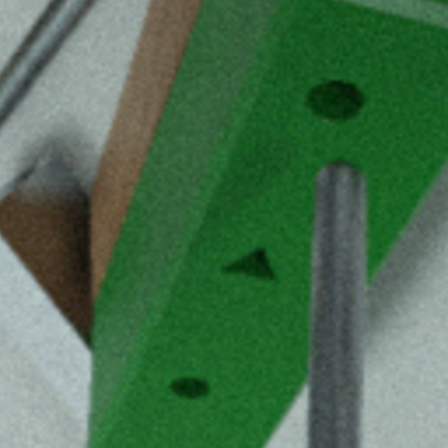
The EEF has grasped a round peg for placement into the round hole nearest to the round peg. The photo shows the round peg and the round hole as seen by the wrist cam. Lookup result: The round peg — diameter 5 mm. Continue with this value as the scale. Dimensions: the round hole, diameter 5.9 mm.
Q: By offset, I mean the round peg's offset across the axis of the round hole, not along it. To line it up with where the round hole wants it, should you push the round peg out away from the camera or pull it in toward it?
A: Push out

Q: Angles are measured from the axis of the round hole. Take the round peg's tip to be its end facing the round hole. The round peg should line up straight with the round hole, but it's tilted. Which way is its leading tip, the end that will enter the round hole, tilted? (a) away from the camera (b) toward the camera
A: a

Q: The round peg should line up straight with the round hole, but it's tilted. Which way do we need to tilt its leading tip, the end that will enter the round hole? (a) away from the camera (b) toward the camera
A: b
